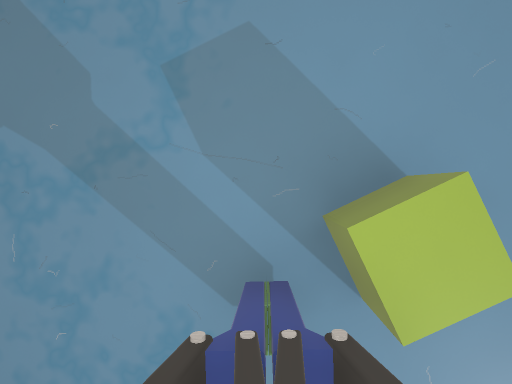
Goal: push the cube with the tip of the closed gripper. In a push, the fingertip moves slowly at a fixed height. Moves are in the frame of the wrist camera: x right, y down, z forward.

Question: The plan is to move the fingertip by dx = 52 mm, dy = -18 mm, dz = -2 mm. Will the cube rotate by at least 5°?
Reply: Yes.
